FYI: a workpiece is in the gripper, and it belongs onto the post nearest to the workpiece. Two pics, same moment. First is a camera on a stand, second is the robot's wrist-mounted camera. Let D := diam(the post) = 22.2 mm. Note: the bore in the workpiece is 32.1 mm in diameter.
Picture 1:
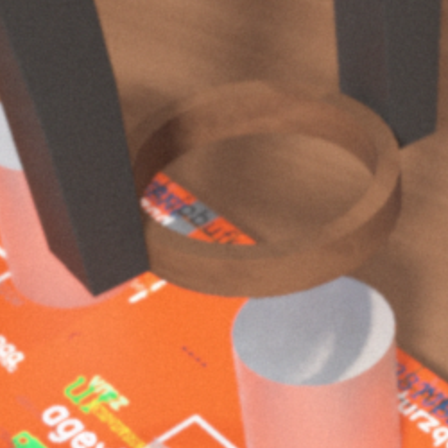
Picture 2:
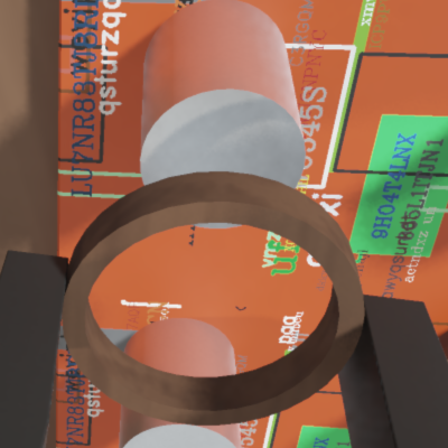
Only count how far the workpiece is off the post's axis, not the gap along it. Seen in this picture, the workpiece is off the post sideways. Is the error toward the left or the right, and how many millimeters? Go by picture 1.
Toward the left, 5.3 mm
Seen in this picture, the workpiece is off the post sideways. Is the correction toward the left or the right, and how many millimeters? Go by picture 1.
Toward the right, 5.3 mm
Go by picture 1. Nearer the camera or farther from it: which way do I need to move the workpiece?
Nearer the camera.
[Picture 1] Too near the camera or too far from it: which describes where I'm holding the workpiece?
Too far from it.
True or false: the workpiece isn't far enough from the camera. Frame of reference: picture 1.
False
